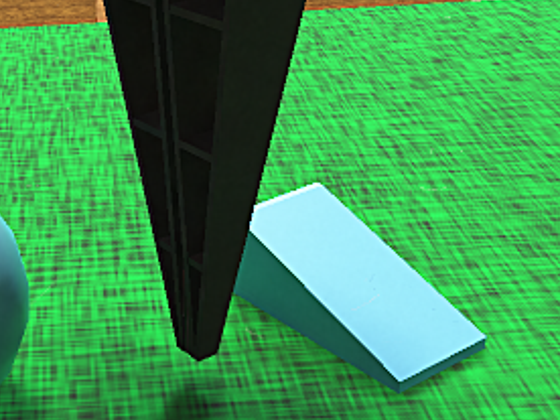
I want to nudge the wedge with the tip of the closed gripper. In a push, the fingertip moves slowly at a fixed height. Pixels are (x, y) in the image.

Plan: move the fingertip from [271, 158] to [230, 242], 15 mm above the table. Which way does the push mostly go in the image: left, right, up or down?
down

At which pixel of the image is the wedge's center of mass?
[331, 279]

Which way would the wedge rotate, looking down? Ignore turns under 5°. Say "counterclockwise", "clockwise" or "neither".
counterclockwise
